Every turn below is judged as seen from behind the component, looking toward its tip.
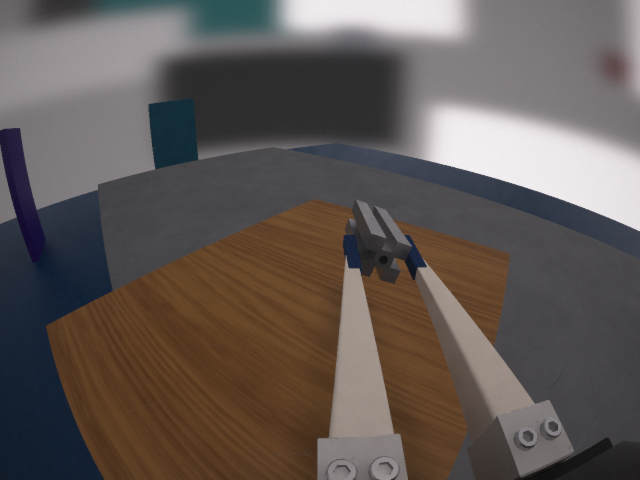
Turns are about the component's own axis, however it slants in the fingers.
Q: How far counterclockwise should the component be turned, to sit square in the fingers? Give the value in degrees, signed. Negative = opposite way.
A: +18
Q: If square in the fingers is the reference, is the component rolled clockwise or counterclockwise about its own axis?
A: clockwise
